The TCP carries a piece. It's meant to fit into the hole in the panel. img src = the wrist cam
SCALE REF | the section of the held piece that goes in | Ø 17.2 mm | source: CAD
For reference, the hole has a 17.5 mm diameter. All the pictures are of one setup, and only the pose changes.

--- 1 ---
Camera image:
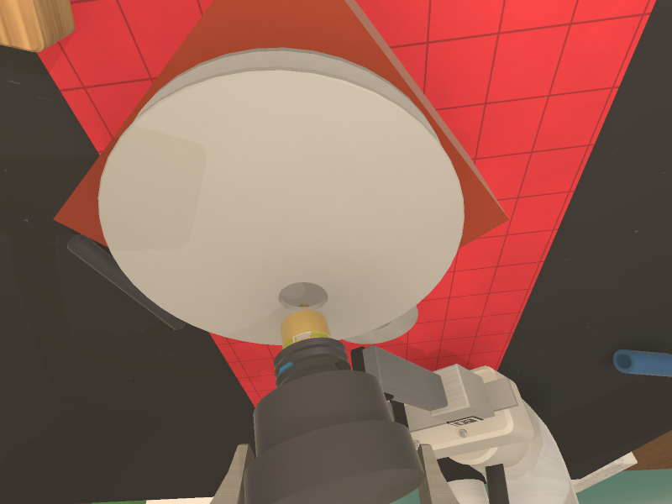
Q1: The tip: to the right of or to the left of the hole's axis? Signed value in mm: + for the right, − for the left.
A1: 0

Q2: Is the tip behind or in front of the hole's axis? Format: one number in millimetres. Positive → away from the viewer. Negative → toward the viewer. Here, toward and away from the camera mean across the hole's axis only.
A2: 6

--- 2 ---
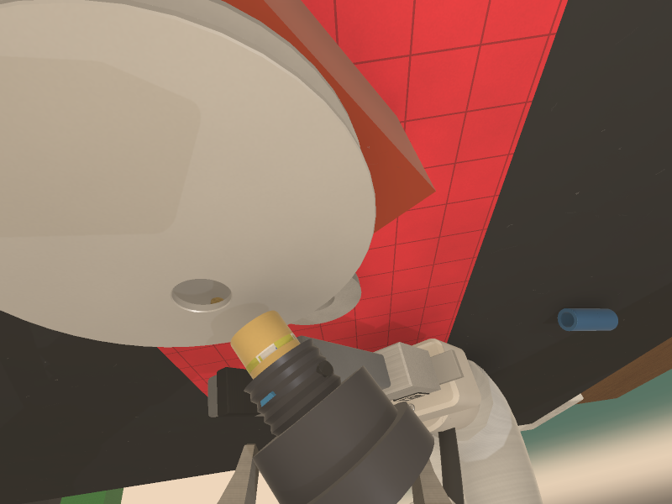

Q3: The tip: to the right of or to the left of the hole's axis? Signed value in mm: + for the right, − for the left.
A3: 16

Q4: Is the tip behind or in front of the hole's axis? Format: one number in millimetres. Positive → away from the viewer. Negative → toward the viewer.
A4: 3

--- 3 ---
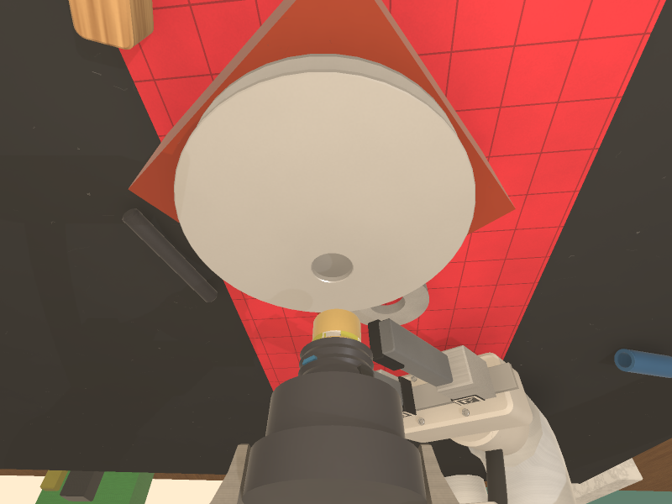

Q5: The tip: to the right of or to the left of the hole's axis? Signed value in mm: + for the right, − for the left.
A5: 2

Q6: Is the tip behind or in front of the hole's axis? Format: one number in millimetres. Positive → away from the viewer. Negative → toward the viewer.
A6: -1

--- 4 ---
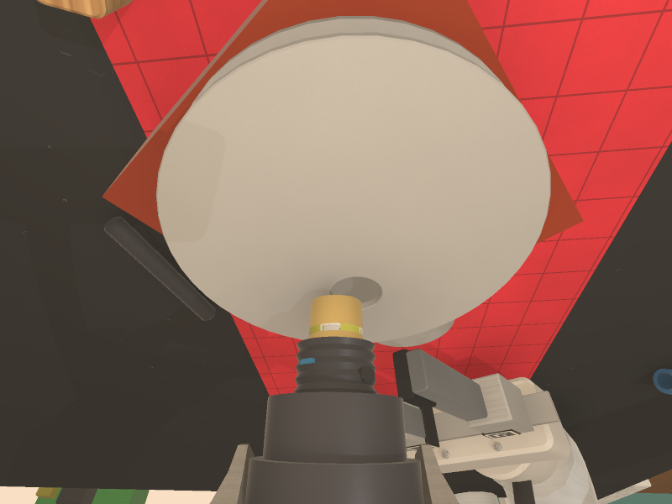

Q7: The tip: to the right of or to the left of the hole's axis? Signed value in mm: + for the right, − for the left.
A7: -7

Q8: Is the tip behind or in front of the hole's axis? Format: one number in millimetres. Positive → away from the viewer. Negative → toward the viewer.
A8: -1

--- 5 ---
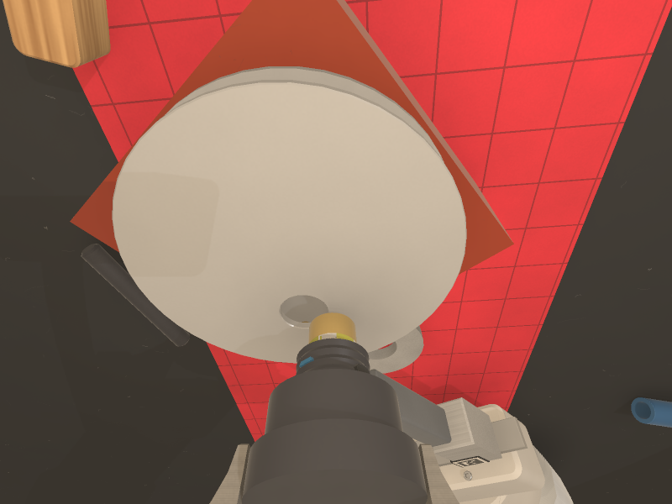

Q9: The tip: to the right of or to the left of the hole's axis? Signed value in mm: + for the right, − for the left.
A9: 11

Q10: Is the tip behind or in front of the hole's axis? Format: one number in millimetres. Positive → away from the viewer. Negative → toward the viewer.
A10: 5

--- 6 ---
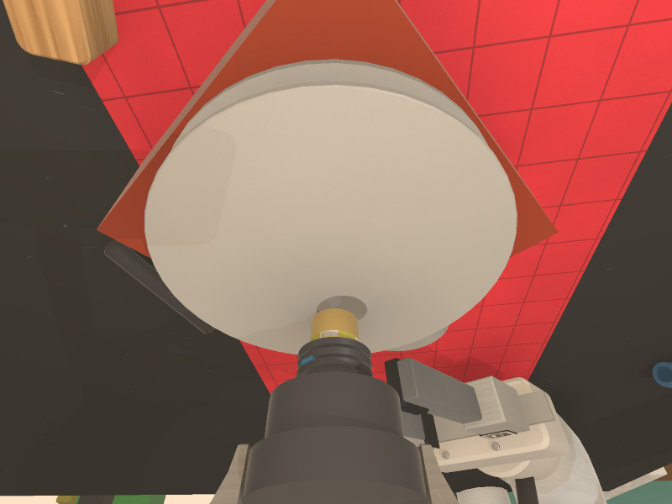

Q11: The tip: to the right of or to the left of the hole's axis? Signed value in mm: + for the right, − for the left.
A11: -3

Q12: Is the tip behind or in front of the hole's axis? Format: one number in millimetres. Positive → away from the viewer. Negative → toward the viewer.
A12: 5

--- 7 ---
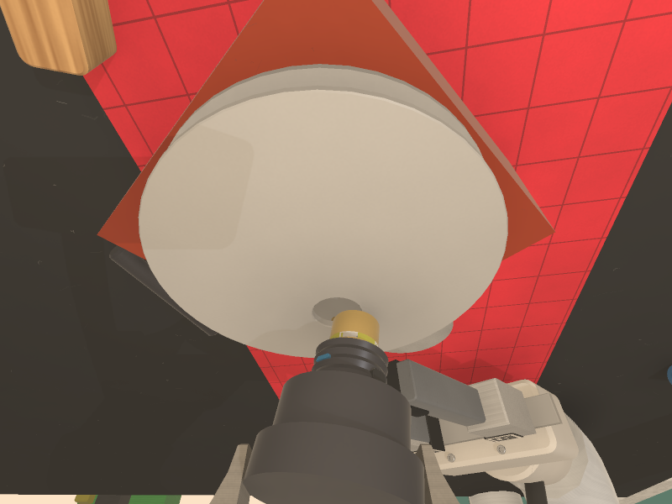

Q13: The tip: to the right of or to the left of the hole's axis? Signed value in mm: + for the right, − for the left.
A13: 7

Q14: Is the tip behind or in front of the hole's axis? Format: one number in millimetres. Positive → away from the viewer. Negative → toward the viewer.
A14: 5

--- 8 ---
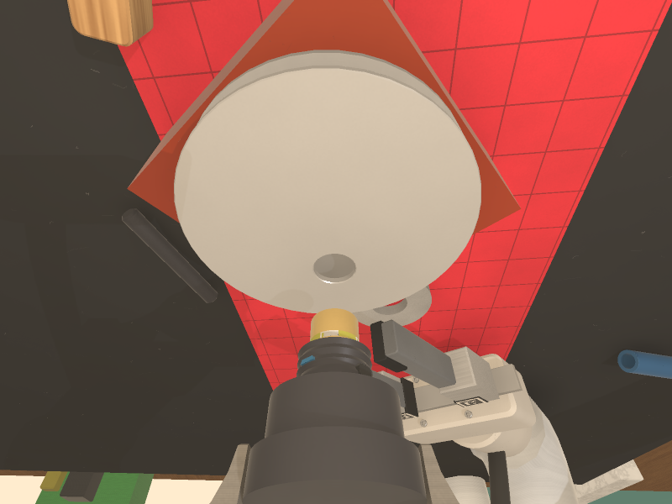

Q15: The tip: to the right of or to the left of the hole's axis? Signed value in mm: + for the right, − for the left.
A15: 0

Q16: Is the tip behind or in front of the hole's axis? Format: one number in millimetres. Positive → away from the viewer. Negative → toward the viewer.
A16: 0
